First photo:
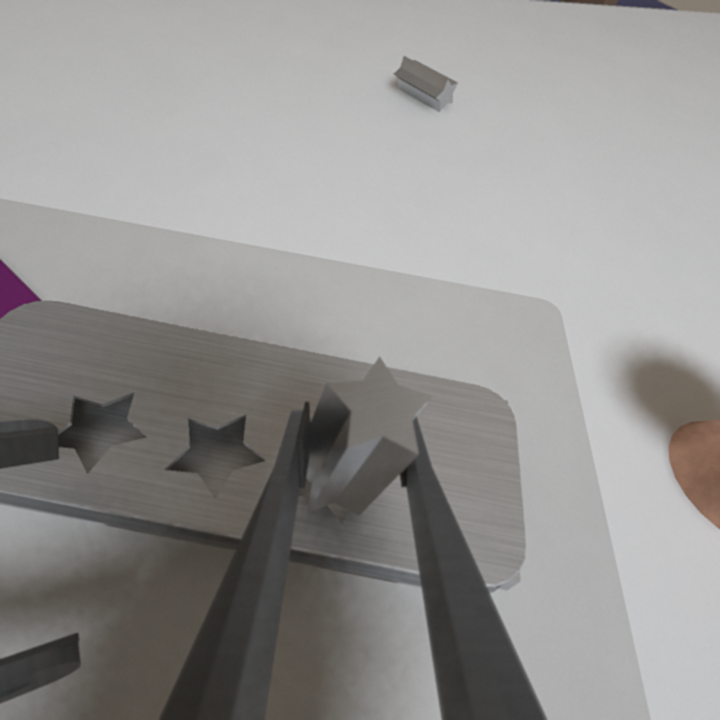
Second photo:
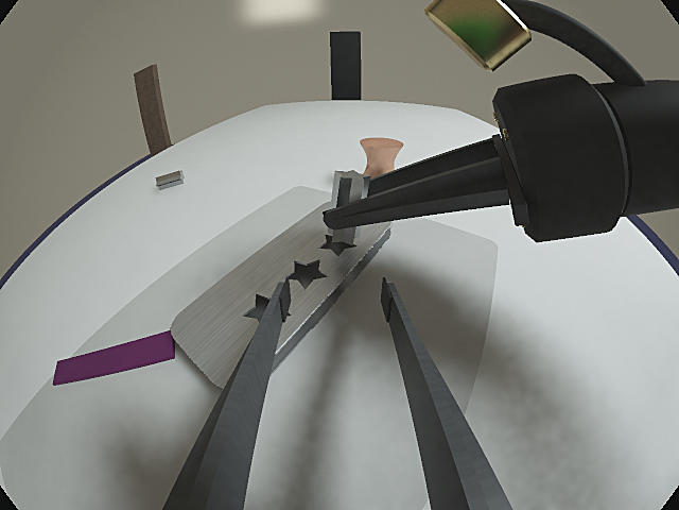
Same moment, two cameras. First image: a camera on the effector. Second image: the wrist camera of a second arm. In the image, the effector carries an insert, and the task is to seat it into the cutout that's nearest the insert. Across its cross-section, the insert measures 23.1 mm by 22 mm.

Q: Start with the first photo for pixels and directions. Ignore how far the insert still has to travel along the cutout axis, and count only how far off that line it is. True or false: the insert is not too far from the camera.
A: True
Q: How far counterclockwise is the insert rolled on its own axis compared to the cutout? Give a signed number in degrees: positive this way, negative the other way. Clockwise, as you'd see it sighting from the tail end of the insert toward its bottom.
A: 28
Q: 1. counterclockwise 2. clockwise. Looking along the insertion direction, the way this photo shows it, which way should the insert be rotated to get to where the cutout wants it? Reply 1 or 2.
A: 2
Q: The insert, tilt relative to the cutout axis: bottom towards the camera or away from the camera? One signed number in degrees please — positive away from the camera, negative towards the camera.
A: 4
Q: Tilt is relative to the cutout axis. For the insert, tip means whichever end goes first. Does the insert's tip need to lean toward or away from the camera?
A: It needs to lean toward the camera.
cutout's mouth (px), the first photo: (335, 474)
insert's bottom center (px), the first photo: (334, 478)
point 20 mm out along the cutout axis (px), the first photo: (341, 442)
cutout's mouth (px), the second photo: (337, 243)
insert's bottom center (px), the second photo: (343, 236)
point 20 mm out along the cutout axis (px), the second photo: (336, 219)
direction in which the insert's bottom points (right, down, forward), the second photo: [-0.12, 0.82, 0.57]
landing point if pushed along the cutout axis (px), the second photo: (343, 245)
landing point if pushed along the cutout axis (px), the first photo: (332, 490)
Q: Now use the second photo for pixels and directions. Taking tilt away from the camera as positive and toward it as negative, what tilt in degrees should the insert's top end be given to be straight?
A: -4°
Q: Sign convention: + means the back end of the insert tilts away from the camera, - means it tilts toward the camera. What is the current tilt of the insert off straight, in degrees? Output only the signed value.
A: +4
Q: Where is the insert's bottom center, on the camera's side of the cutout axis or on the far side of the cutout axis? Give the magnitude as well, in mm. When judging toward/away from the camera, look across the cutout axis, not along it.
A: 2.8 mm to the camera's side
